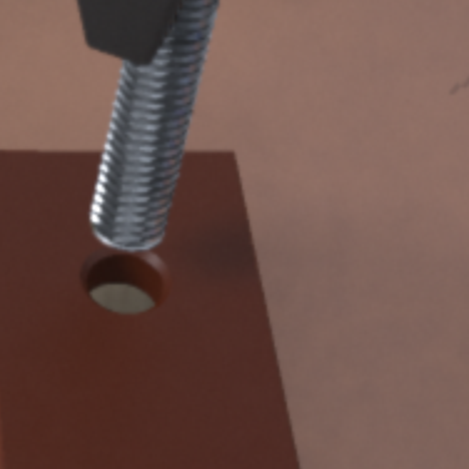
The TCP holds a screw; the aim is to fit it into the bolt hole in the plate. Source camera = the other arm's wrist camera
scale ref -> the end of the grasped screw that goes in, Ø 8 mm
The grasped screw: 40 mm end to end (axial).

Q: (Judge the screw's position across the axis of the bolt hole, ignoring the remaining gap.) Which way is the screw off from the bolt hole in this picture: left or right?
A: left
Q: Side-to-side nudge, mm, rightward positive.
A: 0.9 mm
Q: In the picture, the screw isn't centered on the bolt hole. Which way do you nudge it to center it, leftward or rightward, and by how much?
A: Rightward, 0.9 mm
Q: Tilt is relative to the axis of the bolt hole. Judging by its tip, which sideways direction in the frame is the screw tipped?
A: Left
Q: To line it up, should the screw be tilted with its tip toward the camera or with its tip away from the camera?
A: Tilt it 9.4° with its tip away from the camera.
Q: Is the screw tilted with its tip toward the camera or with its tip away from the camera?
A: It's tilted 9.4° with its tip toward the camera.
